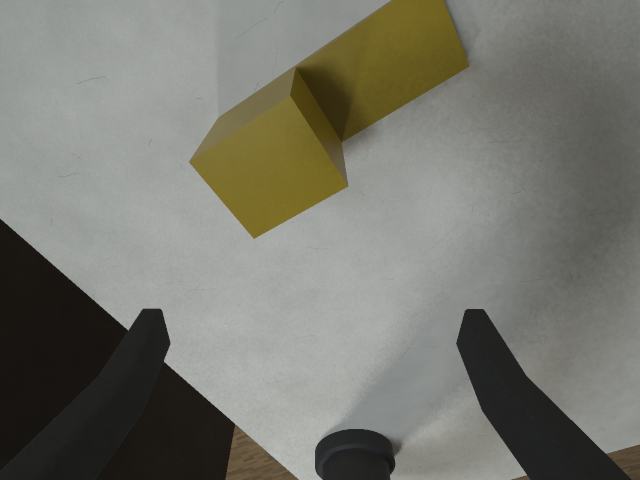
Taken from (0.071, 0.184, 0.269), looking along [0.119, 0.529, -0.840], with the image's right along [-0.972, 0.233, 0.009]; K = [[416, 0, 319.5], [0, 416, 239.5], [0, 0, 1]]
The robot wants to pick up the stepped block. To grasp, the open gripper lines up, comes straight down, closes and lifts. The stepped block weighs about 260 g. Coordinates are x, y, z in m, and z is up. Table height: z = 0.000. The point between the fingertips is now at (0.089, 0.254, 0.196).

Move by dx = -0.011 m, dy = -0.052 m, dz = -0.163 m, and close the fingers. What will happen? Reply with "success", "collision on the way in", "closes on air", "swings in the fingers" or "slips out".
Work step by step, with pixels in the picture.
Open fingertips: (240, 15) and (382, 17)
Their height above the table: 0.034 m
Way in: clear.
Between the pads: nothing. They close 0.023 m to the side of it.
Answer: closes on air
